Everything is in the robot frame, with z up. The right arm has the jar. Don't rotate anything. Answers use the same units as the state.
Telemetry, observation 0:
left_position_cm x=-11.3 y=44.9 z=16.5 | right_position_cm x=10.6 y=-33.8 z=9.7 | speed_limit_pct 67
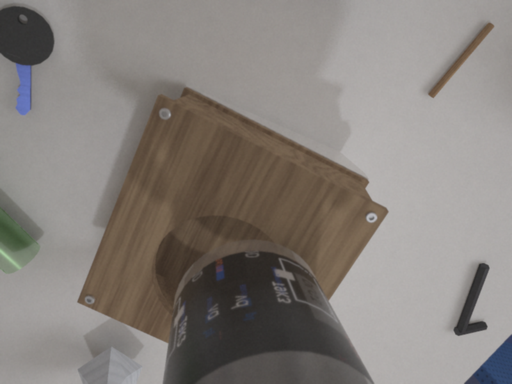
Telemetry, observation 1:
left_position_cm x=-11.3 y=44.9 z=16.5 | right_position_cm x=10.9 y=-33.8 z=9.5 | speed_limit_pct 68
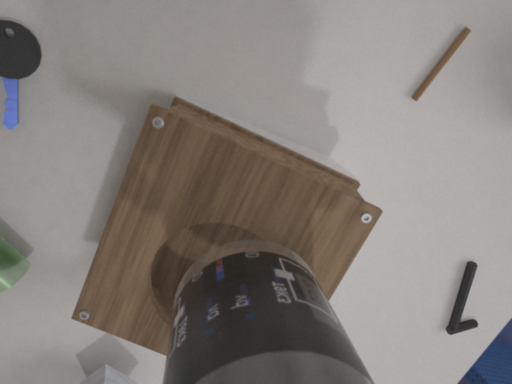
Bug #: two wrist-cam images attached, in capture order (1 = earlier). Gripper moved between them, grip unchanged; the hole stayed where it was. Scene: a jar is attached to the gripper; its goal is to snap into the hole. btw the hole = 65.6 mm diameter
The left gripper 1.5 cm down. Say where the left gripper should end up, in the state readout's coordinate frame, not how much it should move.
x=-11.3 y=44.9 z=15.0
